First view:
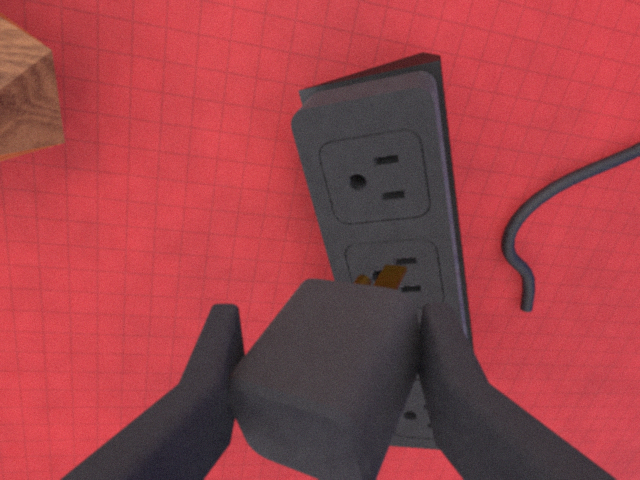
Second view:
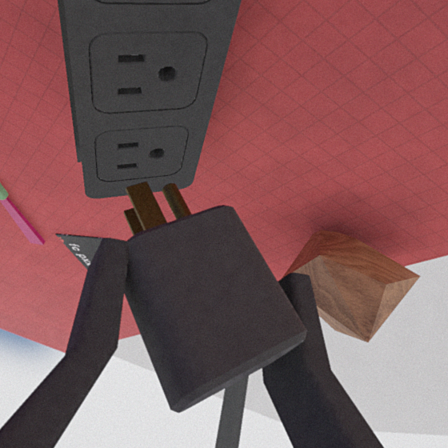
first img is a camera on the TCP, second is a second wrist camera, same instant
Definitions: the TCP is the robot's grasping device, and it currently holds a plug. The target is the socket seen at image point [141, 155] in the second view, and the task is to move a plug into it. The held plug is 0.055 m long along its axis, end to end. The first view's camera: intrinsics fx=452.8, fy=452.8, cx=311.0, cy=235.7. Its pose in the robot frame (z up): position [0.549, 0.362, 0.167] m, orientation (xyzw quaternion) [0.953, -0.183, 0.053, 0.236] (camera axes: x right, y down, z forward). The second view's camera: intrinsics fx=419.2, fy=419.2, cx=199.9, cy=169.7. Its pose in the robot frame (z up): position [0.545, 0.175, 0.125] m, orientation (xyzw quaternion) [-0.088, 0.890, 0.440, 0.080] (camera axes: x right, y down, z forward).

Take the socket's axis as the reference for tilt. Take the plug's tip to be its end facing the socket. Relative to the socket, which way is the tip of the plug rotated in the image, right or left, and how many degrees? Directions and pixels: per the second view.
Left, 12.8 degrees
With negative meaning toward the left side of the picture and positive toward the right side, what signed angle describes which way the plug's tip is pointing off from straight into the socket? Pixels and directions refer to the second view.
-12.8°
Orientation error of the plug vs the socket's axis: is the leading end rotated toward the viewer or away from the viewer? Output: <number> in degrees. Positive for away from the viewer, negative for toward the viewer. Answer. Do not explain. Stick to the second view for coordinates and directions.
-2.0
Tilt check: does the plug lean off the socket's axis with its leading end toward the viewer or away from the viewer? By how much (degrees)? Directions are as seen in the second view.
toward, 2.0°
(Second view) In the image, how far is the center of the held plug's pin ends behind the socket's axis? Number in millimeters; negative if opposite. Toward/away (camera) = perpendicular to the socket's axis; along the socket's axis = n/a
-20.5
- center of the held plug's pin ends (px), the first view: (383, 282)
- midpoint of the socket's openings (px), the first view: (374, 180)
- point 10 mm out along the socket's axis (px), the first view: (369, 193)
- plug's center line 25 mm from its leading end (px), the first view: (349, 340)
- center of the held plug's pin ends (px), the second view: (150, 192)
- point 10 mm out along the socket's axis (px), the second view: (146, 177)
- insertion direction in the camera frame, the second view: [-0.23, -0.81, 0.54]
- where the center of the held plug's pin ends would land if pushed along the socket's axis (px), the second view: (135, 119)
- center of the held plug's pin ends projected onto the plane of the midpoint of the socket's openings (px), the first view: (393, 231)
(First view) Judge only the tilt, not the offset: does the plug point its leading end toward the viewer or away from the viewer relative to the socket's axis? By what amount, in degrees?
toward, 5.4°
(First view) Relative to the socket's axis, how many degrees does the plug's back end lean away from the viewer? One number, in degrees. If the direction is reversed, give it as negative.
5.4
